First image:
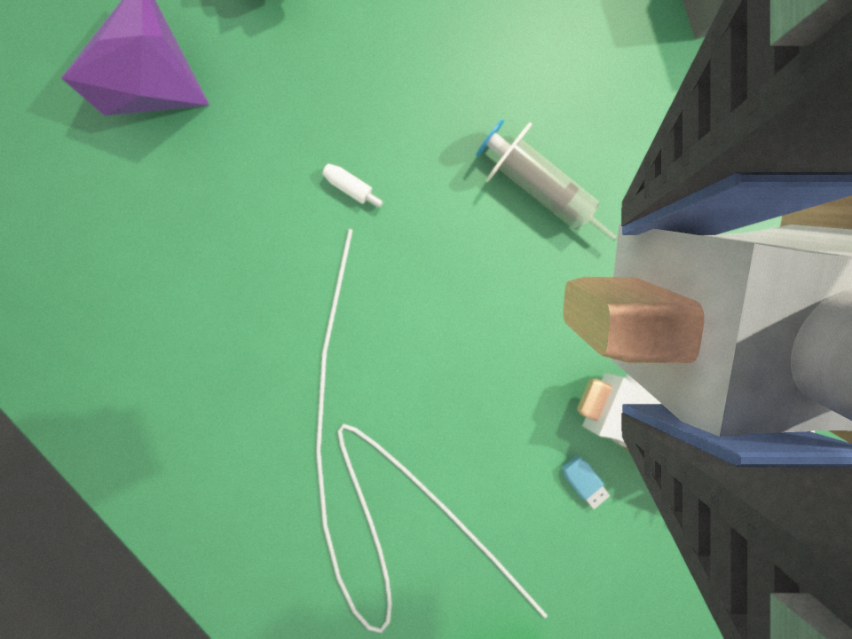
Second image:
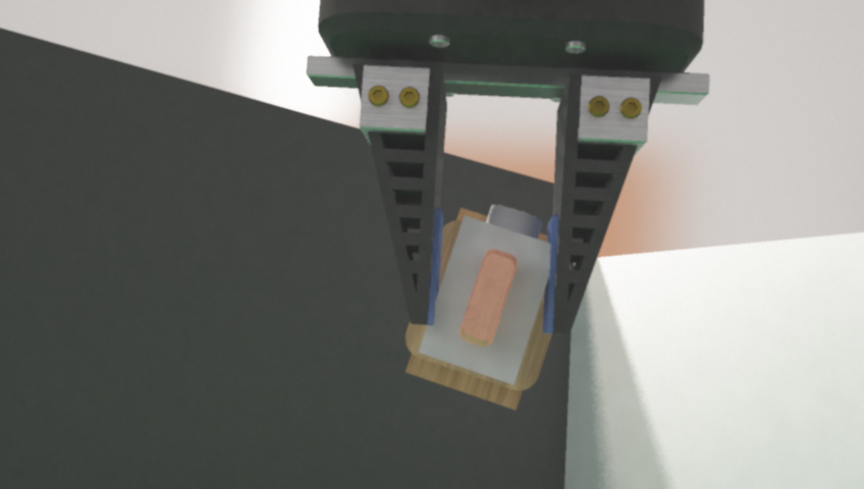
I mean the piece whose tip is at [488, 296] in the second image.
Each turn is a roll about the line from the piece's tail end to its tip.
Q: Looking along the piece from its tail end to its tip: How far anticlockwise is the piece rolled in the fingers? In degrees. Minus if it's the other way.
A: 15
